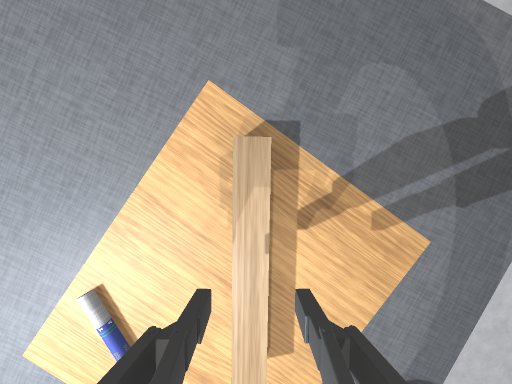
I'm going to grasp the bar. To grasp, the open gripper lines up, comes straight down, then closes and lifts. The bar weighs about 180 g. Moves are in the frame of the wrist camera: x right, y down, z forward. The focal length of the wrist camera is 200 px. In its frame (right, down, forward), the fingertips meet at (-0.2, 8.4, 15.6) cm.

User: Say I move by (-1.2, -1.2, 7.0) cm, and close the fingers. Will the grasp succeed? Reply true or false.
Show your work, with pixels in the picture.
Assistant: Open fingertips: (214, 256) and (272, 256)
Their height above the table: 1.0 cm
Way in: clear.
The fingers overlap it by 2.1 cm from their tips.
Width at the pads: 3.7 cm
Once gripped, the pads press on it head-on.
Weight: about 180 g
Center of mass: (250, 259), 0.2 cm horizontally from the middle of where it's gripped
The pads can hold that.
Answer: true

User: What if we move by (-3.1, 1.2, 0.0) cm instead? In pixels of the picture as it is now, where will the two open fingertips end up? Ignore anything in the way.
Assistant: (171, 315) and (255, 315)

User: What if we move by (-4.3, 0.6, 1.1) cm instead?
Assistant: (163, 299) and (241, 299)

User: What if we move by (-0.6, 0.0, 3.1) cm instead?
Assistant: (212, 281) and (281, 281)

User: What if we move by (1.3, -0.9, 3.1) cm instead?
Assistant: (232, 272) and (302, 272)
